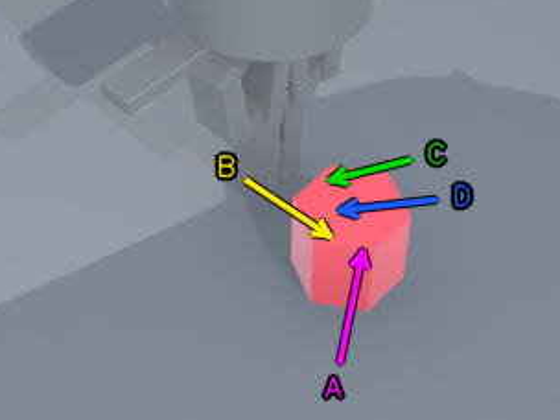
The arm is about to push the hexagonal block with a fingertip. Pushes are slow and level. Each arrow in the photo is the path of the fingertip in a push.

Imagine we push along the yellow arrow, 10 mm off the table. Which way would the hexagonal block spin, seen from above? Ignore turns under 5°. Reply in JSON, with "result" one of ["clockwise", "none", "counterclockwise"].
{"result": "none"}
